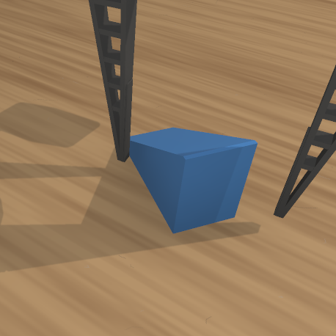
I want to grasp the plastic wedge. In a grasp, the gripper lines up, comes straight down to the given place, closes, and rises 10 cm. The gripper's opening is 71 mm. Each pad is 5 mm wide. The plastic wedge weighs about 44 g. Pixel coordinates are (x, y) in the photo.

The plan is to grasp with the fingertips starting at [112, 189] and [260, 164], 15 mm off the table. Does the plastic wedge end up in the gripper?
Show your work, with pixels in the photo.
Way in: clear.
The fingers overlap it by 21 mm from their tips.
Width at the pads: 30 mm
Once gripped, the pads press on it head-on.
Weight: about 44 g
Center of mass: [185, 166], 7 mm horizontally from the middle of where it's gripped
The pads can hold that.
Answer: Yes.
